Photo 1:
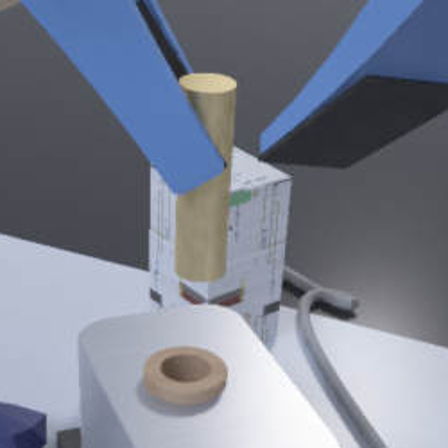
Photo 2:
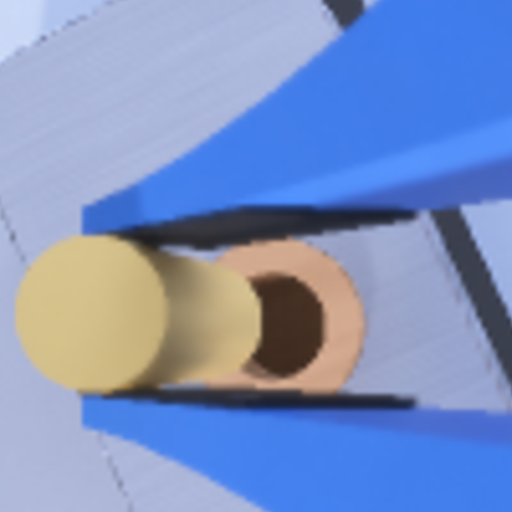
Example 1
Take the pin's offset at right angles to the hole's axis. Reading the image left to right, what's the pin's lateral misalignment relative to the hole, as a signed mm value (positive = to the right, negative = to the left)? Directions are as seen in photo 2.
-2.8 mm
